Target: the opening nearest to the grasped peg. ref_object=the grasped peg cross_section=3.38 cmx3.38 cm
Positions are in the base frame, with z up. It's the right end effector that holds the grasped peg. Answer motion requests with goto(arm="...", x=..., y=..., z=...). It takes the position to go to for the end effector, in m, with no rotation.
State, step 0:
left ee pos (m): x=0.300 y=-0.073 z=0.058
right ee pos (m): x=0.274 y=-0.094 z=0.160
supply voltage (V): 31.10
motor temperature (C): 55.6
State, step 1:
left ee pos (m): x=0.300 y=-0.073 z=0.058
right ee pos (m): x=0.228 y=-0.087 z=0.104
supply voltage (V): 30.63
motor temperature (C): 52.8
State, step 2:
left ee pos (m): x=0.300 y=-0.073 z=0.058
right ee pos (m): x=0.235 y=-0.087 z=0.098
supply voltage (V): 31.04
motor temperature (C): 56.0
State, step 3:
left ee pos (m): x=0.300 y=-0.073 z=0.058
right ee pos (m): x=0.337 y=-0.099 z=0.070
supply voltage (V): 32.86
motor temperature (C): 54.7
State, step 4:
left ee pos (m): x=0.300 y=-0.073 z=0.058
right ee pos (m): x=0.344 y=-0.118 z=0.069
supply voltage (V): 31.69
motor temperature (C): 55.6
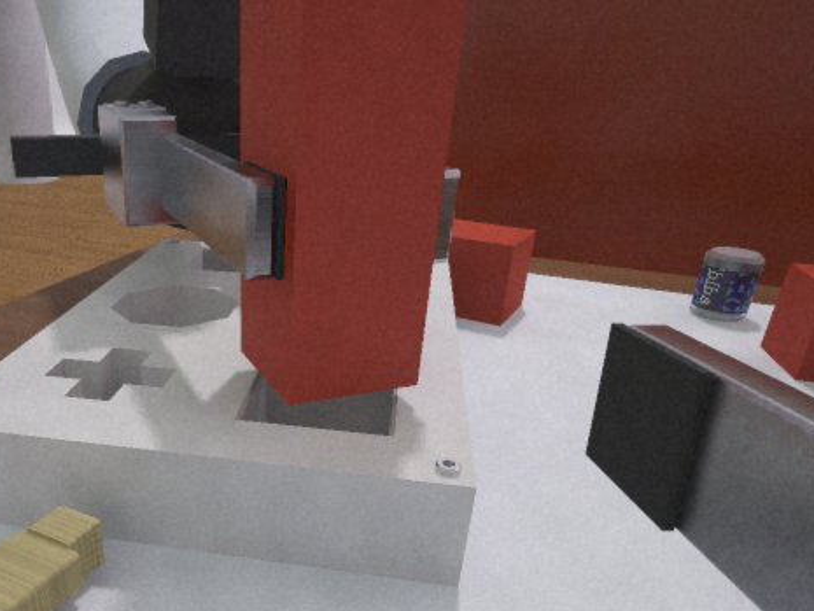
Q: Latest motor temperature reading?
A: 55.6 C

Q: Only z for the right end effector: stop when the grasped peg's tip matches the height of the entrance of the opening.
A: goto(arm="right", x=0.344, y=-0.118, z=0.064)

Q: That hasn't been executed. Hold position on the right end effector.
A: goto(arm="right", x=0.344, y=-0.118, z=0.069)

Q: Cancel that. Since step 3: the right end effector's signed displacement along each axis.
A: x=0.007 y=-0.019 z=-0.001
